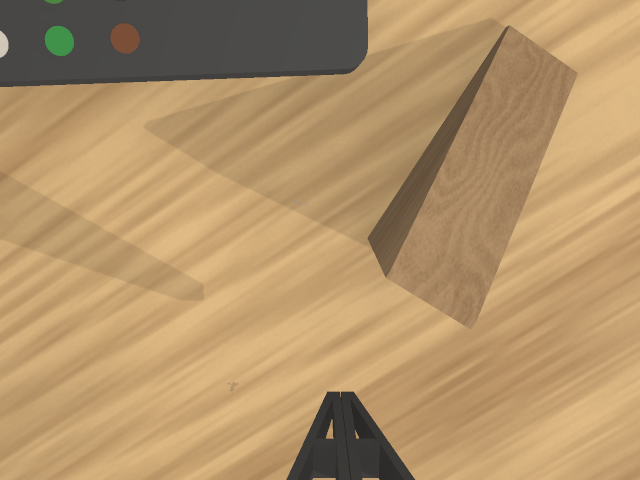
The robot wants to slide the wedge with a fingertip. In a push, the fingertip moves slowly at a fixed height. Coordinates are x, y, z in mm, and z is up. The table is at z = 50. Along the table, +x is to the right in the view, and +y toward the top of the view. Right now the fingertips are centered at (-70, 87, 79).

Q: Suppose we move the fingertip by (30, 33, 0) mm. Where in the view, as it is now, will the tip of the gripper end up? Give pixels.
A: (462, 276)

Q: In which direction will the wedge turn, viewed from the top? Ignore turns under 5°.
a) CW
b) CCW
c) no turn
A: b
